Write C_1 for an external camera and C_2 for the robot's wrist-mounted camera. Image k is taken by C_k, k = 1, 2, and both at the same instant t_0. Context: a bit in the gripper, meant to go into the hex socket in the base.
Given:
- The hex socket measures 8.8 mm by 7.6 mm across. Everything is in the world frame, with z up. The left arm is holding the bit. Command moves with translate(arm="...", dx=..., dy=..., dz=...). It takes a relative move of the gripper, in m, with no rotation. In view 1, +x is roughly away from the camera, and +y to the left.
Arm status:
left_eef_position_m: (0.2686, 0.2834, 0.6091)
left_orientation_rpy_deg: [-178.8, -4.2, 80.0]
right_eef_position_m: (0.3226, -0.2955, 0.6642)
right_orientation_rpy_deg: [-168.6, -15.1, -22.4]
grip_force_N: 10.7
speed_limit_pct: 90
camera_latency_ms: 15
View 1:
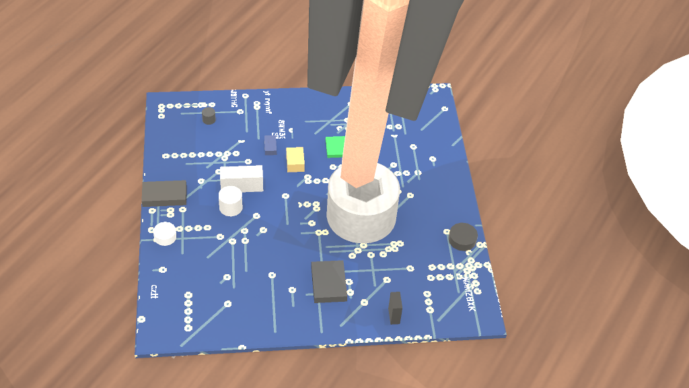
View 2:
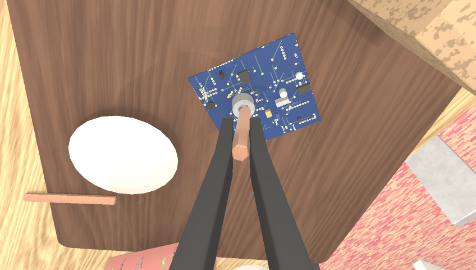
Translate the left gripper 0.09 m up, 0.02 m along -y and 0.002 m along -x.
translate(arm="left", dx=-0.0020, dy=-0.0200, dz=0.0900)
